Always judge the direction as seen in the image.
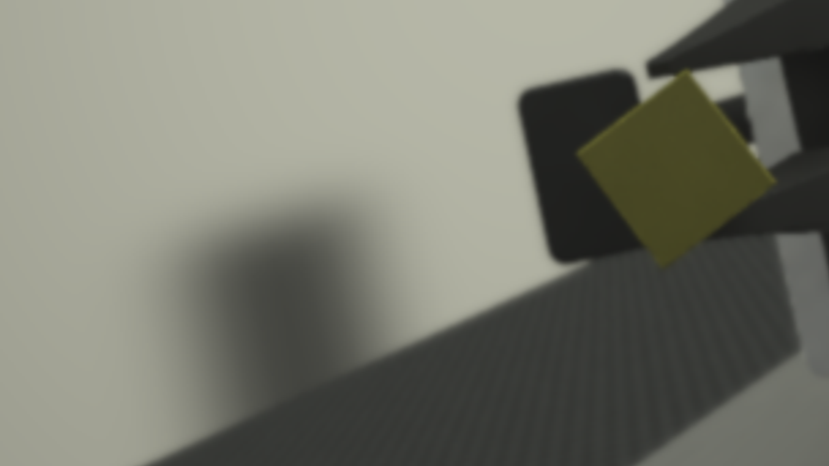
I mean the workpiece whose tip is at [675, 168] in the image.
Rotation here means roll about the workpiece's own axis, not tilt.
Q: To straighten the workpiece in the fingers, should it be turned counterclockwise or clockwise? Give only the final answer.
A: clockwise
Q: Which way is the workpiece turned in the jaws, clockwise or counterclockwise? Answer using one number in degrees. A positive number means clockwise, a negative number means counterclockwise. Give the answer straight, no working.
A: -26
